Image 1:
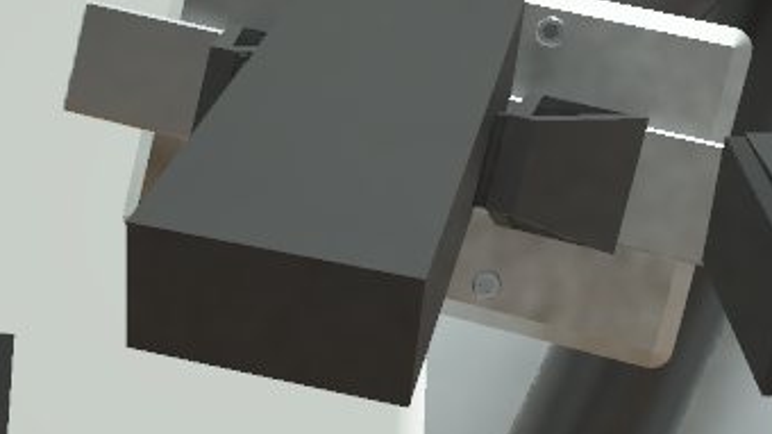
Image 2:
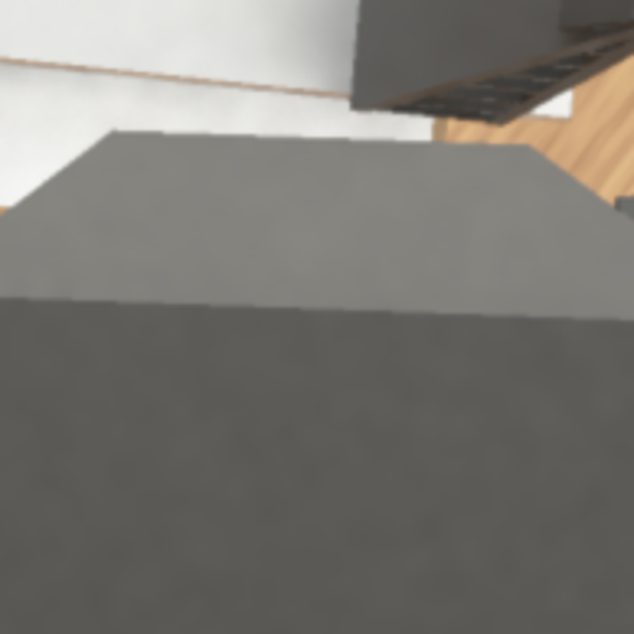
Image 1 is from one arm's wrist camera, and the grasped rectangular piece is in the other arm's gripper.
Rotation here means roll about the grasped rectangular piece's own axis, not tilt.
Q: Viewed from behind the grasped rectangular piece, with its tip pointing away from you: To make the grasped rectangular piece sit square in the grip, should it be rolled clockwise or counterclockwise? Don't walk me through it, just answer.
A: Counterclockwise
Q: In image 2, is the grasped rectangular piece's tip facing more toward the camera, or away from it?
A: Away
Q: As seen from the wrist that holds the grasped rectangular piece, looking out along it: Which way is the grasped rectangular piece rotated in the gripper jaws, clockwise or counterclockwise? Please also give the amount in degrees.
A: Clockwise, 4 degrees
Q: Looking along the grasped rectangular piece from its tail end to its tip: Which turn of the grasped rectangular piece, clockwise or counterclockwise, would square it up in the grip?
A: Counterclockwise
